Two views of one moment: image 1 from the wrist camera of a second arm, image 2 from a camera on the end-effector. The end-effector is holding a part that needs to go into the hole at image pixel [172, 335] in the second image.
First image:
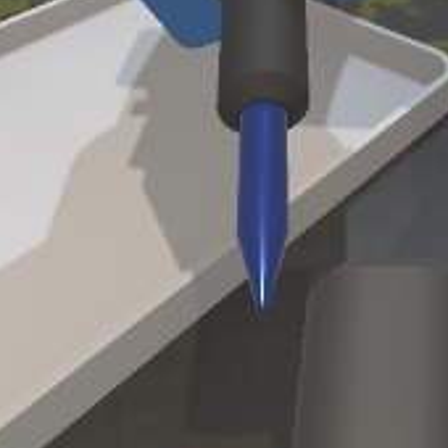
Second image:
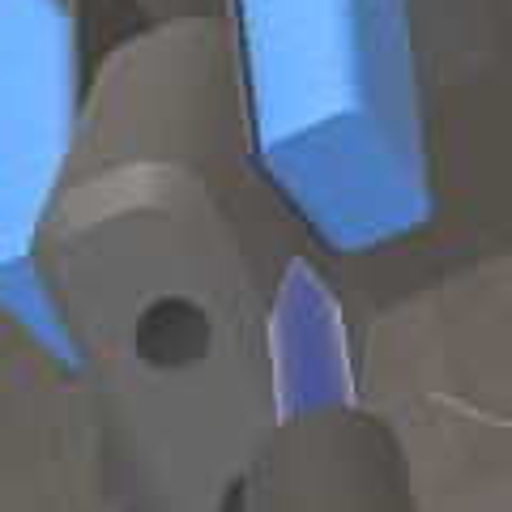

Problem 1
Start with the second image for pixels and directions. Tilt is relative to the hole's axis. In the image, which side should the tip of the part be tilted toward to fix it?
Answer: Right
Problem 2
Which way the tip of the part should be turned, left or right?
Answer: It should be turned to the right.
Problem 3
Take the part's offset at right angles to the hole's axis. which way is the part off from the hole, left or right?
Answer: right
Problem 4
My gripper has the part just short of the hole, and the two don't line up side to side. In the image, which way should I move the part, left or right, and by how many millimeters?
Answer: Left, 8.2 mm
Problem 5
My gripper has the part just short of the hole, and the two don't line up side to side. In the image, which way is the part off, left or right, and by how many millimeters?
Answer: Right, 8.2 mm
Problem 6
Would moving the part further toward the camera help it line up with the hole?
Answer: No
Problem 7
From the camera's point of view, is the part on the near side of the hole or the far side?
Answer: The near side.
